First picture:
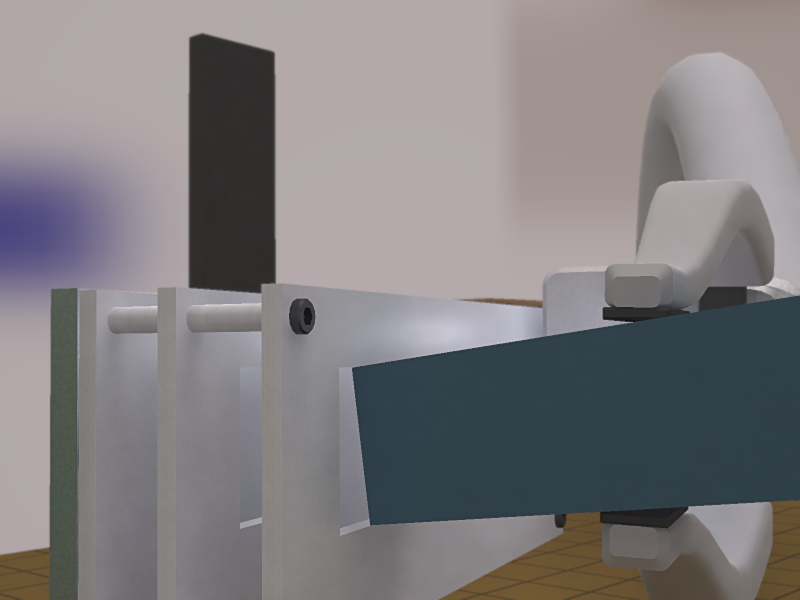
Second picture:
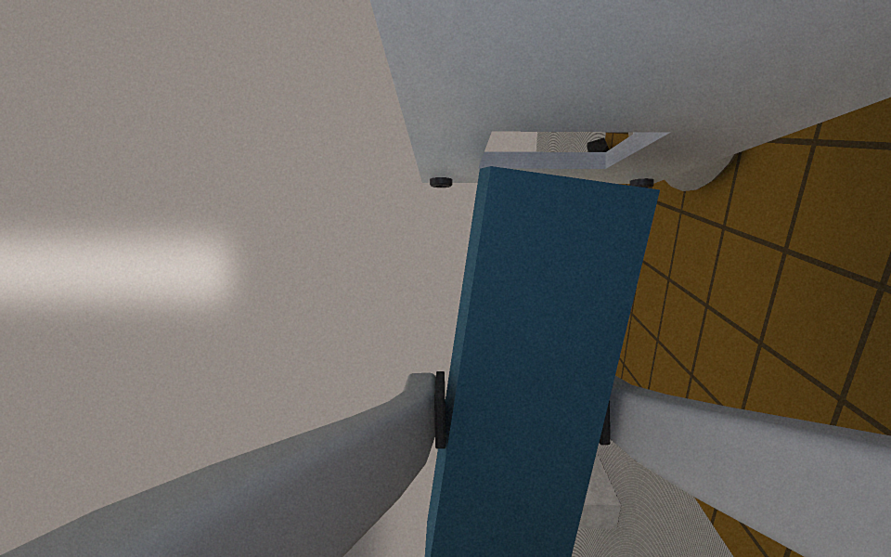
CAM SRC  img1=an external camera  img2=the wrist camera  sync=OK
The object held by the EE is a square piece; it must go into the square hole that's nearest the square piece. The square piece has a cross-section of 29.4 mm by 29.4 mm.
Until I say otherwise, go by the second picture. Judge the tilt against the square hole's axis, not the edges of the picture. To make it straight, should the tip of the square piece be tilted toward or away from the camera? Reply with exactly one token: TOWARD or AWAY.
AWAY
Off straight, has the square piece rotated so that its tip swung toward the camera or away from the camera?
Toward the camera
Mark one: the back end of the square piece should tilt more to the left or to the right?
right
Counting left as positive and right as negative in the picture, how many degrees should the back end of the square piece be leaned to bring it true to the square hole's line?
-10°
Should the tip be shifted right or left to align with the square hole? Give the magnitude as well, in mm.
0 mm
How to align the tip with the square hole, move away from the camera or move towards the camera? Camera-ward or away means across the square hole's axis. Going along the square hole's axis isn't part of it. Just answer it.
Away
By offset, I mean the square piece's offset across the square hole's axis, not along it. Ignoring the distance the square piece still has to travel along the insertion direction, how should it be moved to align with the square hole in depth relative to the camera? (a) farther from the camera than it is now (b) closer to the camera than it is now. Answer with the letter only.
a
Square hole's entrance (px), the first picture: (376, 444)
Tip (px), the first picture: (406, 439)
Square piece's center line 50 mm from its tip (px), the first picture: (641, 413)
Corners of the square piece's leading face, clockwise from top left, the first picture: (351, 367), (437, 363), (455, 504), (370, 525)
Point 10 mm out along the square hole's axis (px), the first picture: (422, 446)
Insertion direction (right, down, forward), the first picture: [-0.91, 0.02, 0.42]
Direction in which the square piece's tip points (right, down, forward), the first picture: [-0.81, 0.16, 0.57]
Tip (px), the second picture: (555, 177)
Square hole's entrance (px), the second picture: (558, 153)
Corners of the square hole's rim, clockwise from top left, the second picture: (491, 131), (670, 132), (605, 169), (478, 168)
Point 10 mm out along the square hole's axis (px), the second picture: (557, 201)
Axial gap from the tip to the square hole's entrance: 5 mm
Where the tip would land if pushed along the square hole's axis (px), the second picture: (556, 150)
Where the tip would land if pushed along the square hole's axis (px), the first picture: (381, 438)
